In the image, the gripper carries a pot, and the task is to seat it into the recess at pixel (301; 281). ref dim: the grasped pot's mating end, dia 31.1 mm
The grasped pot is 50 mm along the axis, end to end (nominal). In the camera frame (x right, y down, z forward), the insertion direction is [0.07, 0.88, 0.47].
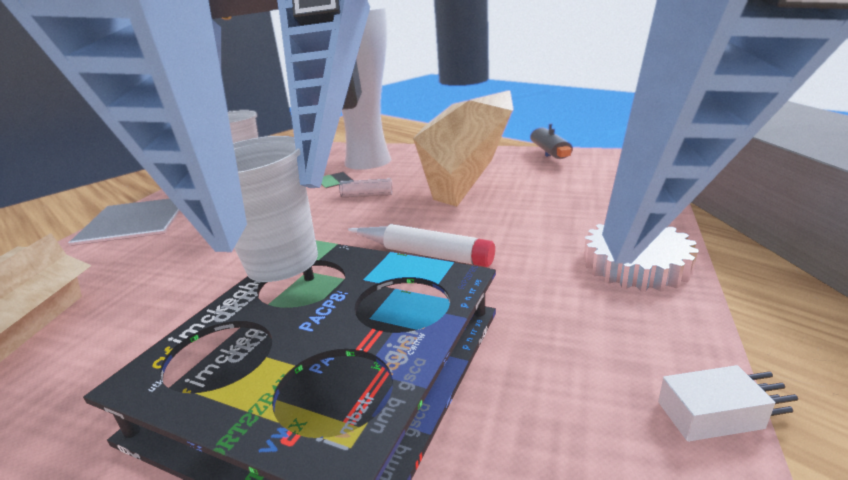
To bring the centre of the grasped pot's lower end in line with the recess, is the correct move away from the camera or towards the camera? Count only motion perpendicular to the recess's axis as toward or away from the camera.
towards

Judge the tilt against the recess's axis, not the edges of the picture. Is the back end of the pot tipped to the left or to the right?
left

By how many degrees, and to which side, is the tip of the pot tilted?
3° to the right

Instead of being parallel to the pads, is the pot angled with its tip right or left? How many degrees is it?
0°

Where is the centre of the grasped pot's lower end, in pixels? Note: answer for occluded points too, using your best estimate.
(282, 261)

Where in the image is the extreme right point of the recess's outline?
(344, 271)

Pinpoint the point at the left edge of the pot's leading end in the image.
(246, 271)

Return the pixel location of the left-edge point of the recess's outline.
(257, 292)

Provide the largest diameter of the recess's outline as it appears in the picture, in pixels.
90 px

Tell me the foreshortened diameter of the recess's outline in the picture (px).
44 px

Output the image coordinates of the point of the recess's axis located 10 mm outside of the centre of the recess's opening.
(296, 261)

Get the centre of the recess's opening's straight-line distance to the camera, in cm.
20.8 cm

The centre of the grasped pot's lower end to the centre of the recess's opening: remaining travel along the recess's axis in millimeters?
2.8 mm
